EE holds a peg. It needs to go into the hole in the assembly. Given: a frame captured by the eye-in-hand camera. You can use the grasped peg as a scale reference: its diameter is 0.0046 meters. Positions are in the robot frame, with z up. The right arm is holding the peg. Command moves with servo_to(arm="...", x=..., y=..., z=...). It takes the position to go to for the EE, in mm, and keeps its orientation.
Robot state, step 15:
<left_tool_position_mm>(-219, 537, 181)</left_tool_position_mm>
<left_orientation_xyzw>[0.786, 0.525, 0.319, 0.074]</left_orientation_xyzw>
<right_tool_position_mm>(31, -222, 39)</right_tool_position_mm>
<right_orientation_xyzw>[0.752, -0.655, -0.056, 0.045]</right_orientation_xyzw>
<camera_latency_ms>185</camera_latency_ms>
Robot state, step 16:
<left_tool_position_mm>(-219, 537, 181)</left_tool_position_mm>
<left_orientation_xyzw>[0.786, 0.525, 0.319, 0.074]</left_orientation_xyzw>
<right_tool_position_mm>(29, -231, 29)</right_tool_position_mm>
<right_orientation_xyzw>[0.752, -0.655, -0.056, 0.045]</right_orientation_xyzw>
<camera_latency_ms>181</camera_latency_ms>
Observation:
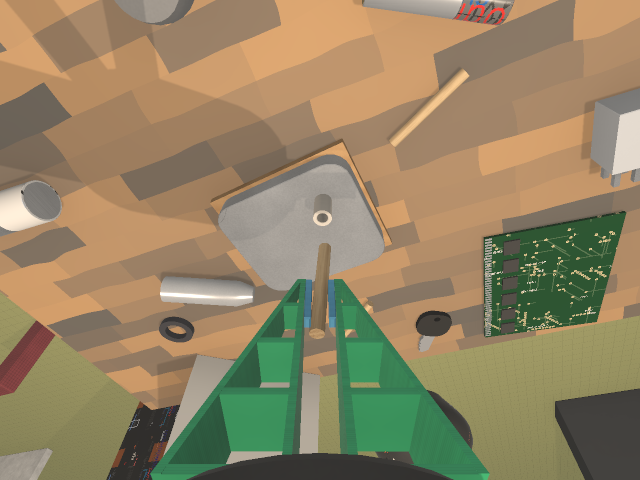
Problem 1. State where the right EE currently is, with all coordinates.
(29, -231, 29)

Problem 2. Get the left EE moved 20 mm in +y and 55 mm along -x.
servo_to(arm="left", x=-274, y=557, z=181)

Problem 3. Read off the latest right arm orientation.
[0.752, -0.655, -0.056, 0.045]

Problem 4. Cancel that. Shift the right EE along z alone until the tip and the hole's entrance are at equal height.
servo_to(arm="right", x=29, y=-231, z=2)
